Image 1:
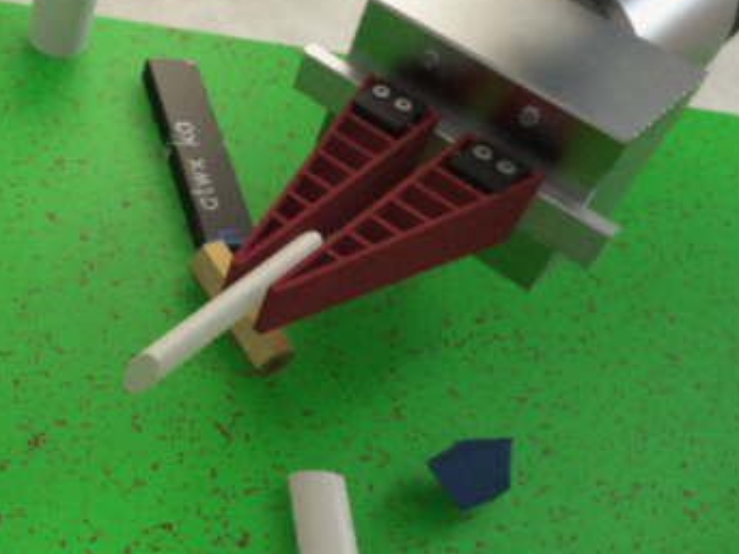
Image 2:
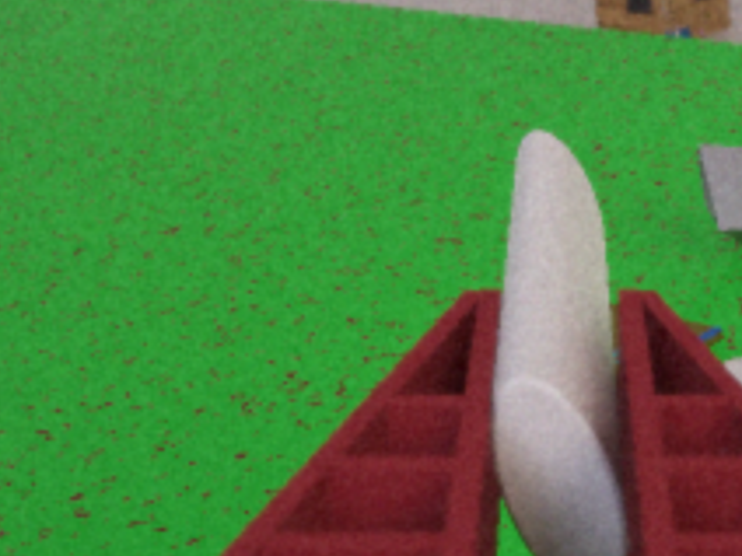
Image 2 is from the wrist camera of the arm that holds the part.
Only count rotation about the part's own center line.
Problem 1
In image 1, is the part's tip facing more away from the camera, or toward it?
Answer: Toward

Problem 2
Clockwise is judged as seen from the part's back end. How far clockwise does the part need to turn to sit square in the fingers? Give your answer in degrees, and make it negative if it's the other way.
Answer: +19

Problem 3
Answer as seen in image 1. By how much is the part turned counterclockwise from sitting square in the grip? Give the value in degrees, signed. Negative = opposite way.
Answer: -19
